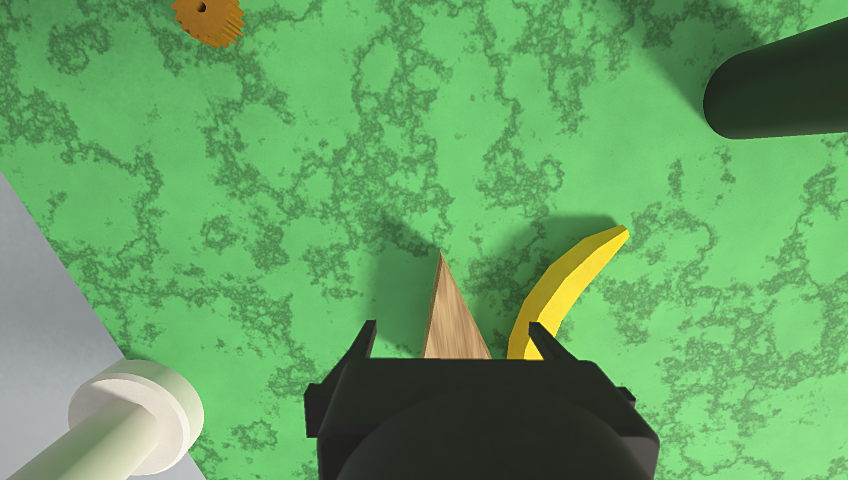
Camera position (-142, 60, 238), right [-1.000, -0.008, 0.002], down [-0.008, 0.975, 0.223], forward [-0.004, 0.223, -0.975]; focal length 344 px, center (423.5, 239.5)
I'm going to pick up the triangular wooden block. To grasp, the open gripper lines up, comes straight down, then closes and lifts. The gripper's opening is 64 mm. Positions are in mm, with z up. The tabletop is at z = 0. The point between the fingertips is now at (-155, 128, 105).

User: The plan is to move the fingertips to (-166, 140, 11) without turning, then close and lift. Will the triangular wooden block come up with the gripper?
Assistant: Yes

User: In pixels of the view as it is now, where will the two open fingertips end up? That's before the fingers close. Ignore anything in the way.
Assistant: (411, 279) and (503, 280)

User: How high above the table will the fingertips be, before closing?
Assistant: 11 mm
